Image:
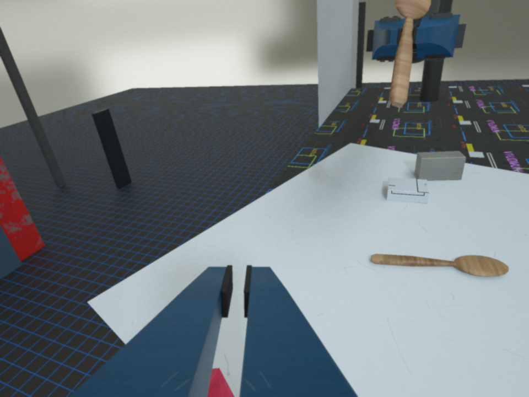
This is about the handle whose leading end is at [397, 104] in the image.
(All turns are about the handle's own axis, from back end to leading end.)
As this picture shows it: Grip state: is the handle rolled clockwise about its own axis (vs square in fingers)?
Yes
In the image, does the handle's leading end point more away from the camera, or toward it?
Toward
